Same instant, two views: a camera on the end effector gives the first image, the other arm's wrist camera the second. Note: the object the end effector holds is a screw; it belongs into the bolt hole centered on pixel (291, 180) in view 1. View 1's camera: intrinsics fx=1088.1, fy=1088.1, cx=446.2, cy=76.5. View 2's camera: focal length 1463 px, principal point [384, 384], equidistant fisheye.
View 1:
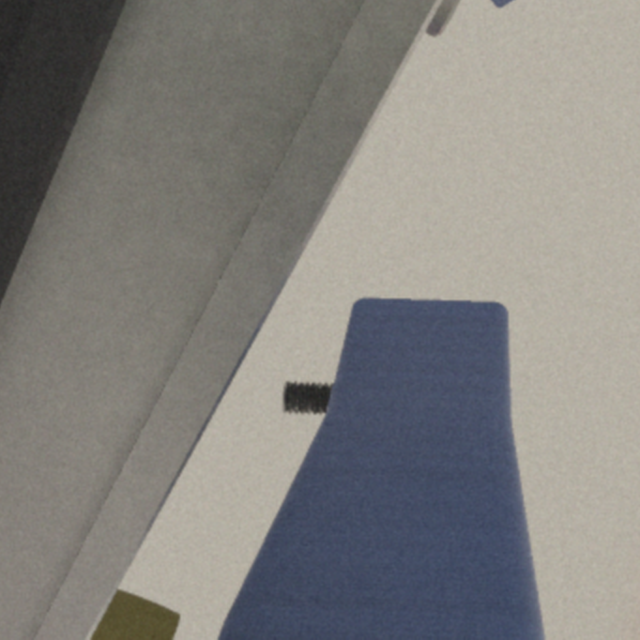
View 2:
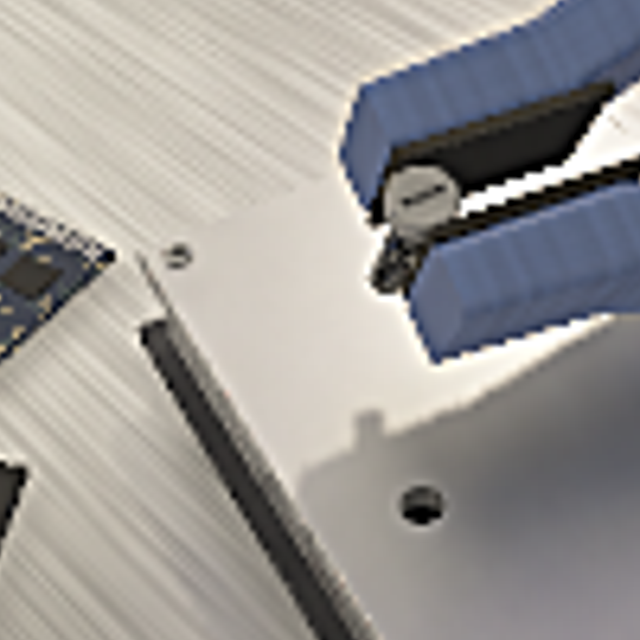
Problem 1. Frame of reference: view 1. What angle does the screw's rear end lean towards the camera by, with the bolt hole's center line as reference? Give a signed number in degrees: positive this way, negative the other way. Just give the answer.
15.1
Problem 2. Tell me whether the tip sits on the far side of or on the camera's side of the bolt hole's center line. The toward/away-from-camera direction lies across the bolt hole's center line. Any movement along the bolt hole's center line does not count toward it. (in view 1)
far side
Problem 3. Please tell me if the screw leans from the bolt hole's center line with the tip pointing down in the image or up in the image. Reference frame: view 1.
down
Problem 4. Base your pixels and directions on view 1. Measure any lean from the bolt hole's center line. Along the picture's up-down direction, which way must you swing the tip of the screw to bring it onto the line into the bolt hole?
Upward
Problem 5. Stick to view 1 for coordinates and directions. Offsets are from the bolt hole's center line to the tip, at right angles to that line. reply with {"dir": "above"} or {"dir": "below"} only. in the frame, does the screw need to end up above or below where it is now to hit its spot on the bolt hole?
{"dir": "above"}
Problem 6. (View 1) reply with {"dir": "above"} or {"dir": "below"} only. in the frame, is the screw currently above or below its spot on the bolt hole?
{"dir": "below"}
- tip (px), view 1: [284, 397]
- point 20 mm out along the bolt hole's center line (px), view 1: [412, 238]
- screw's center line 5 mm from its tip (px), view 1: [317, 398]
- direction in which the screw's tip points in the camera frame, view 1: [-1.00, -0.02, 0.03]
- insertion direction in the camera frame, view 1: [-0.89, -0.45, -0.12]
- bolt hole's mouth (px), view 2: [421, 505]
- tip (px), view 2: [385, 279]
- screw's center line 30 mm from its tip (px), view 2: [423, 199]
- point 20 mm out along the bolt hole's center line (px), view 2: [420, 413]
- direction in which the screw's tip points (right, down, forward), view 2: [-0.16, 0.27, 0.95]
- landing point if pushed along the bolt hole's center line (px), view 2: [388, 344]
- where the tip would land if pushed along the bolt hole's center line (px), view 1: [201, 359]
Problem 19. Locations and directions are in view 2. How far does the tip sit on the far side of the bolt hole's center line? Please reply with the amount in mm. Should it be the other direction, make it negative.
30.0
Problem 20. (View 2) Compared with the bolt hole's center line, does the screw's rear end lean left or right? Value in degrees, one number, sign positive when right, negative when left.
10.1
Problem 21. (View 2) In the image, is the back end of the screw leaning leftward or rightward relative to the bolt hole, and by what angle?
Rightward, 10.1°
